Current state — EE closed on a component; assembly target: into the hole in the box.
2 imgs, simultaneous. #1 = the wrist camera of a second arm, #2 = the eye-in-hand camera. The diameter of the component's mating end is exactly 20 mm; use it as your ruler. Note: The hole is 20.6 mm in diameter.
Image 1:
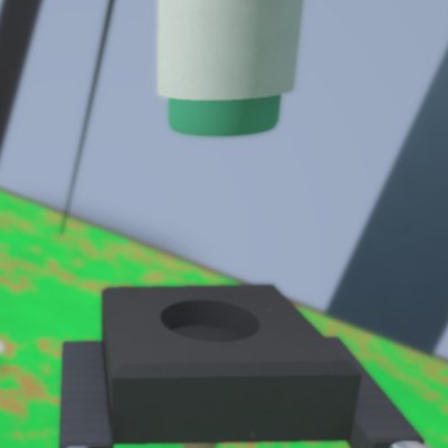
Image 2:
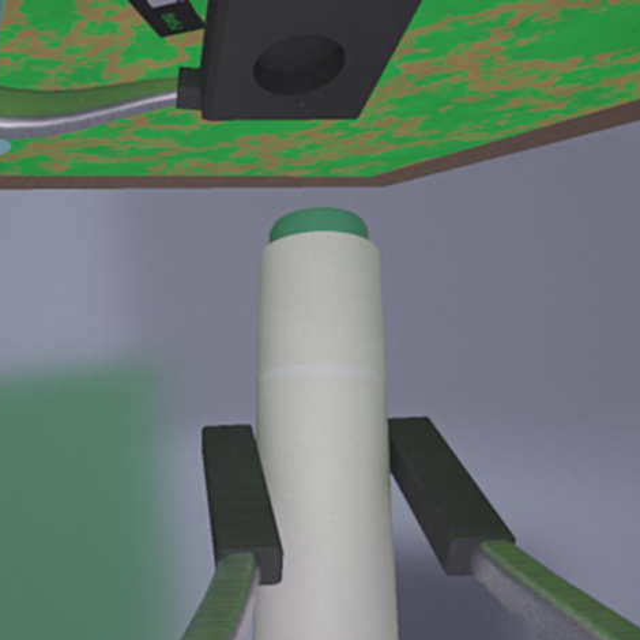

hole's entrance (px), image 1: [209, 319]
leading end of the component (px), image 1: [221, 126]
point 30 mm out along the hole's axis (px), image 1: [218, 179]
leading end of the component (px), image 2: [317, 229]
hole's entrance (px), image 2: [298, 66]
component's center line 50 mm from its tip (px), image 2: [321, 474]
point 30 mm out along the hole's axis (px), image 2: [311, 186]
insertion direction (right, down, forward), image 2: [-0.04, -0.96, 0.27]
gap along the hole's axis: 40.0 mm
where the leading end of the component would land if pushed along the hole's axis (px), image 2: [299, 66]
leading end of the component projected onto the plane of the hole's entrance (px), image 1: [208, 318]
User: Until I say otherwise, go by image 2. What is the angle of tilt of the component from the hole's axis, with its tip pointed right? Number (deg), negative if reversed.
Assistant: 5
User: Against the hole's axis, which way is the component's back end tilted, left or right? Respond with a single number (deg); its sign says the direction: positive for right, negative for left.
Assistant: -5
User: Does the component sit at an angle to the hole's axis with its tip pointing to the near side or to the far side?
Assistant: far side
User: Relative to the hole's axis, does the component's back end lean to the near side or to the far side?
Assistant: near side
